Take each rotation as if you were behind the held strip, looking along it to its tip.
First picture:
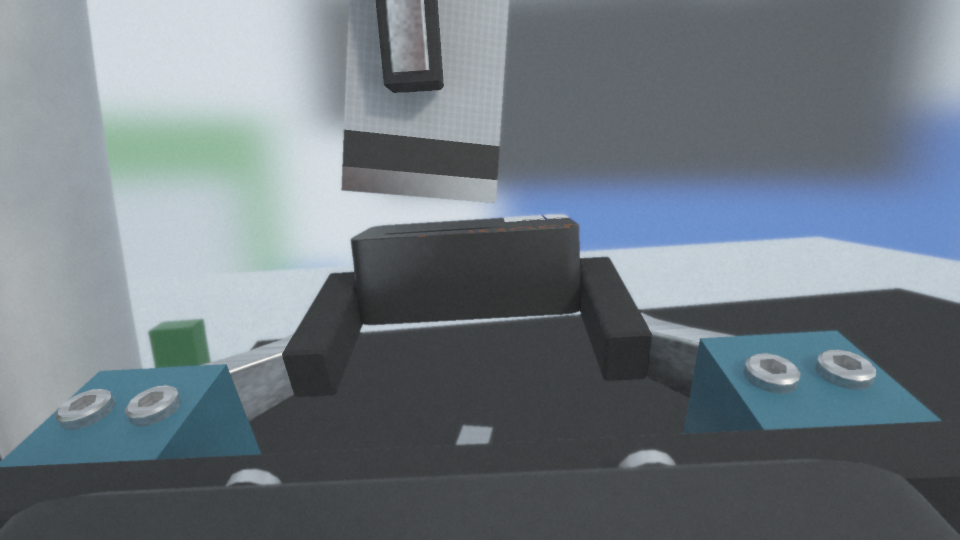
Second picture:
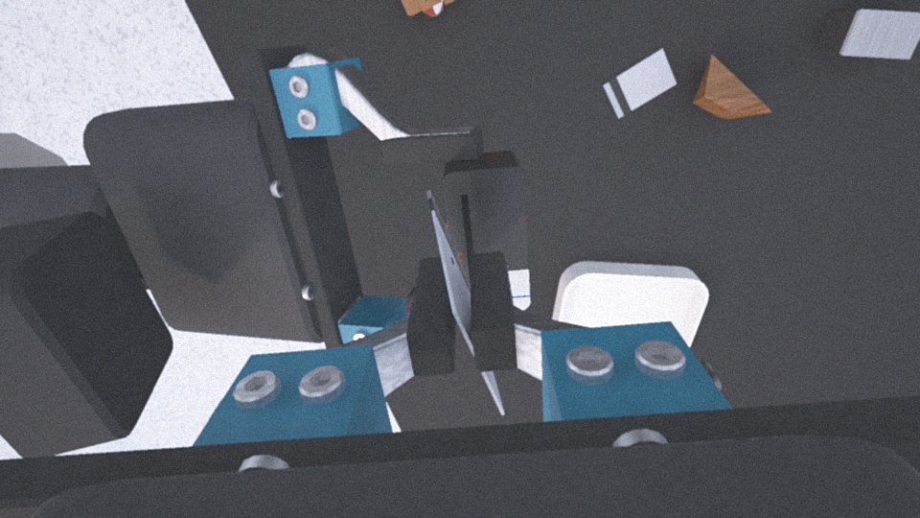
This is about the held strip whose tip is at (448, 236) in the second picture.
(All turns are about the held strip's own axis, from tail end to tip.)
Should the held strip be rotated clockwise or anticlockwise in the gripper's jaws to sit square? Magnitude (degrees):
Clockwise, 13.2°
